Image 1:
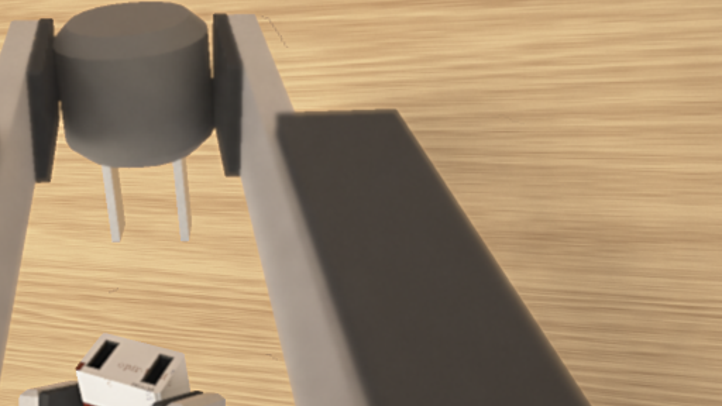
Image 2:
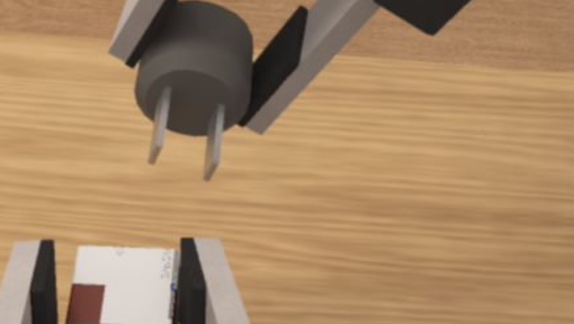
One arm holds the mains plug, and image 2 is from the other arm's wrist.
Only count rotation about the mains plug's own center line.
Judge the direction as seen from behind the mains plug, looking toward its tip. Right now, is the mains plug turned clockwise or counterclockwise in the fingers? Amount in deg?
9° clockwise
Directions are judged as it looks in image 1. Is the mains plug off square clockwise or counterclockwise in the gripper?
Clockwise
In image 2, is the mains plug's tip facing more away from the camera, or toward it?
Toward
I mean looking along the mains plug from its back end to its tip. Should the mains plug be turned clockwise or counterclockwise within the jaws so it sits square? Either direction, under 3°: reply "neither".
Counterclockwise
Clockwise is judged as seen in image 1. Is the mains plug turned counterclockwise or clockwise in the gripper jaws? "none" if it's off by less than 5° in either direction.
Clockwise
